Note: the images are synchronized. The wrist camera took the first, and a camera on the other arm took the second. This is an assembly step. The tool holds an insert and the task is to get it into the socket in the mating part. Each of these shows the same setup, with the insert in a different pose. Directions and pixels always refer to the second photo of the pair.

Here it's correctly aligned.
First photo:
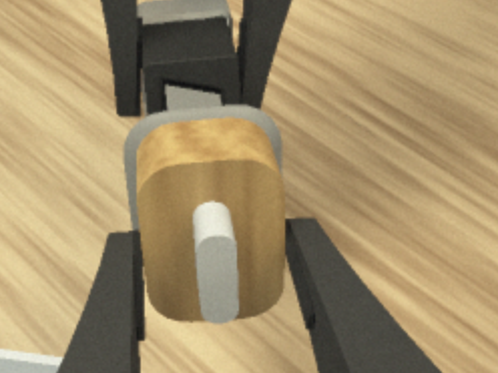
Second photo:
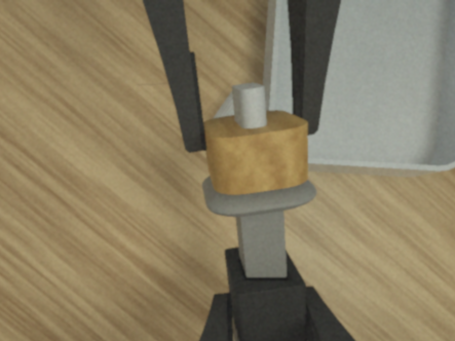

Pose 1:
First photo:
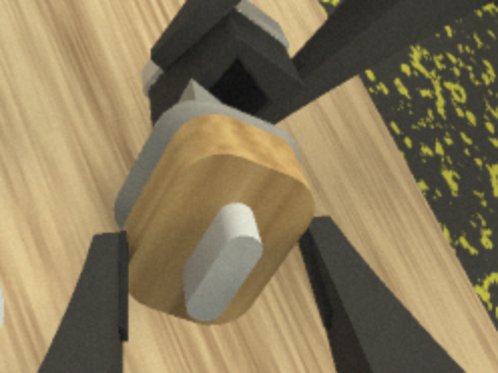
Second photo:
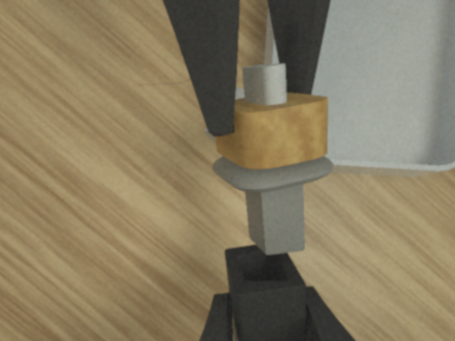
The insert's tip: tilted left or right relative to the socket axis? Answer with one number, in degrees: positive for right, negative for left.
0
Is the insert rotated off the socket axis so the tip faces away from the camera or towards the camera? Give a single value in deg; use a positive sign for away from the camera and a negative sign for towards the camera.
0
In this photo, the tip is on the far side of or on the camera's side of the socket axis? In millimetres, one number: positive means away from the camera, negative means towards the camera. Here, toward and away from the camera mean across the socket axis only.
7.6
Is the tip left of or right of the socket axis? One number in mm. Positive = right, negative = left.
5.1
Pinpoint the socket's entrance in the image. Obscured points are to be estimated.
(260, 264)

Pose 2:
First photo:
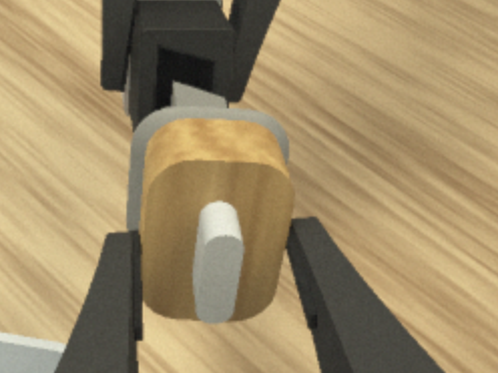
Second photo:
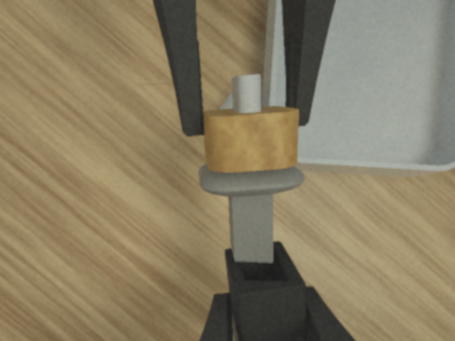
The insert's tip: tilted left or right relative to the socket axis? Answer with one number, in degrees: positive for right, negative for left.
-3
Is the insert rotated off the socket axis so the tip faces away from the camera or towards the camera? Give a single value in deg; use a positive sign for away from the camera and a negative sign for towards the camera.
-4
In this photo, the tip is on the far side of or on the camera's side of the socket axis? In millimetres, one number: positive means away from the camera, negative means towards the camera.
5.9
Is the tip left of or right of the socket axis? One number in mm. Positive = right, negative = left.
-3.6
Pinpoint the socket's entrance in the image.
(260, 264)

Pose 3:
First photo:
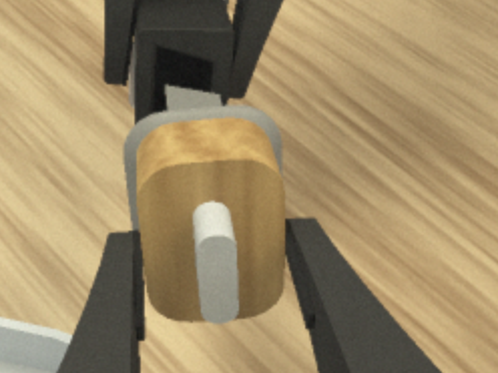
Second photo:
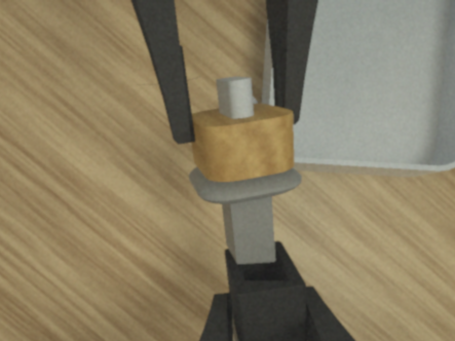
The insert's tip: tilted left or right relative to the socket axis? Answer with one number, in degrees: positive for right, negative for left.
0
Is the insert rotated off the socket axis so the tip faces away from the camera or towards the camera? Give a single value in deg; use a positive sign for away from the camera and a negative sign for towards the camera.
0
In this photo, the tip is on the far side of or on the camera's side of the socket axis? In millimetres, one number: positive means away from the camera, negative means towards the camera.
6.3
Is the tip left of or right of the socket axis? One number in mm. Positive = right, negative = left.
-4.1
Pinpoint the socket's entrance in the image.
(260, 264)

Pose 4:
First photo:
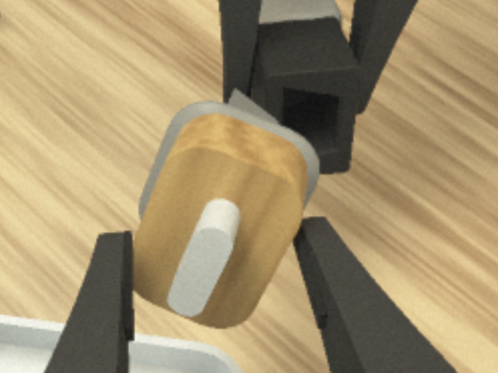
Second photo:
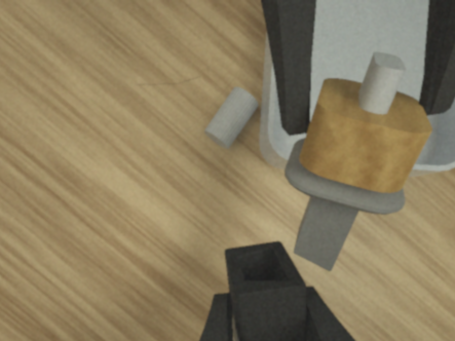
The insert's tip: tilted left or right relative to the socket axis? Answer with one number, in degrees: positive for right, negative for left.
-17
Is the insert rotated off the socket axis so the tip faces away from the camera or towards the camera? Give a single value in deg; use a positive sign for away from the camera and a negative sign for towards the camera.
9
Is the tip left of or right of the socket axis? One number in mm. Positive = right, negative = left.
18.5
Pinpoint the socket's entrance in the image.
(260, 264)

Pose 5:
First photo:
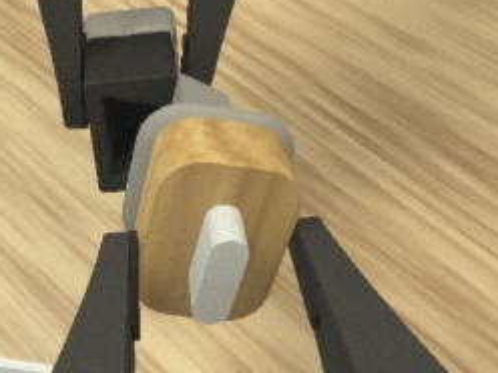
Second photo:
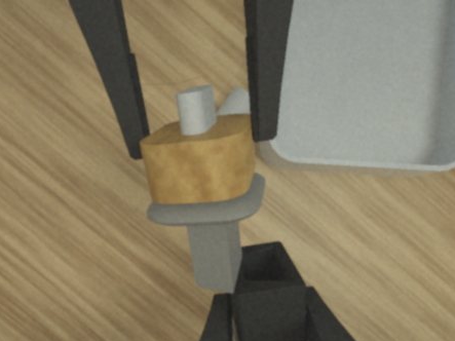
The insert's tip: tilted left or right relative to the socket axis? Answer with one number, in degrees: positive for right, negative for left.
0
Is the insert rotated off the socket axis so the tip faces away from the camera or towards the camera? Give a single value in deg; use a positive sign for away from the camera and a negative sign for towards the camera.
0
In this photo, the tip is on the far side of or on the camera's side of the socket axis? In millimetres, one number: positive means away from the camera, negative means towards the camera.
-7.7
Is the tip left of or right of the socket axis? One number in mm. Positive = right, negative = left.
-14.6
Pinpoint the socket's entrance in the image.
(260, 264)
